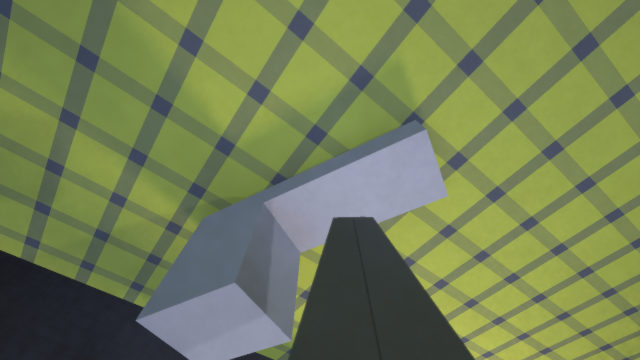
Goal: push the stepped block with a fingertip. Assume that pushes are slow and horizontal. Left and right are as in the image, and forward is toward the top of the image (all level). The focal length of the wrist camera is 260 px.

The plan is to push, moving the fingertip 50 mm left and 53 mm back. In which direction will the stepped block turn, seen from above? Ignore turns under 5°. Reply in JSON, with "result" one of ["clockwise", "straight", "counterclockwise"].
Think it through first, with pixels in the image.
The push goes from (352, 226) to (240, 313).
In the image, it goes mostly left.
The center of mass is at (273, 244). Projected to the push's height, it's at (262, 292).
The push's line passes through the center of mass.
Pushing left, through the center of mass, slides it with almost no turn.
Answer: {"result": "straight"}
